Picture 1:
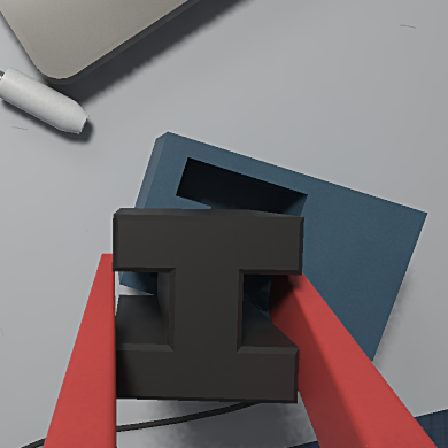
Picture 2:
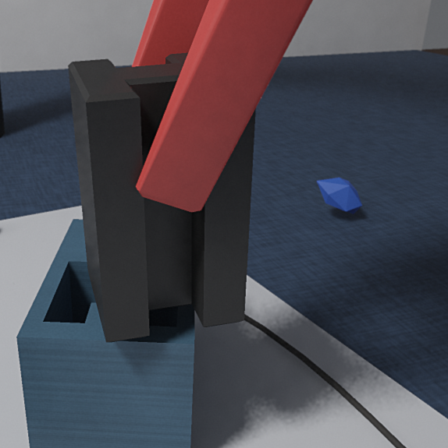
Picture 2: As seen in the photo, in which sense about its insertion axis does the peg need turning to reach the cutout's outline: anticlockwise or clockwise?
clockwise
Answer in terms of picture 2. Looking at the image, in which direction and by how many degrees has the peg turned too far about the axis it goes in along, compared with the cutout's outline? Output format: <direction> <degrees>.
counterclockwise 16.5
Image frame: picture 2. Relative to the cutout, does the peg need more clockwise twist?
Yes.
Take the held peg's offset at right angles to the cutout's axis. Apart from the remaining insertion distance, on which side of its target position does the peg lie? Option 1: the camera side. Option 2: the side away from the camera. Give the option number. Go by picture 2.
1
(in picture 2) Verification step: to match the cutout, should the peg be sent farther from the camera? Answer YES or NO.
YES
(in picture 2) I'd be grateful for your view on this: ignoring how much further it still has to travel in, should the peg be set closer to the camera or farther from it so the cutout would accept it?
farther
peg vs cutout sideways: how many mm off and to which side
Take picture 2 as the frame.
14 mm, right
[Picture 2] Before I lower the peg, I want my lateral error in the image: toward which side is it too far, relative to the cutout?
The right.
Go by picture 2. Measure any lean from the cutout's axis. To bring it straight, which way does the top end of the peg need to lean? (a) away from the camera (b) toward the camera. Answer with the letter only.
a
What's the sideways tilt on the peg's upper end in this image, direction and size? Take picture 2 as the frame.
Left, 1.9°
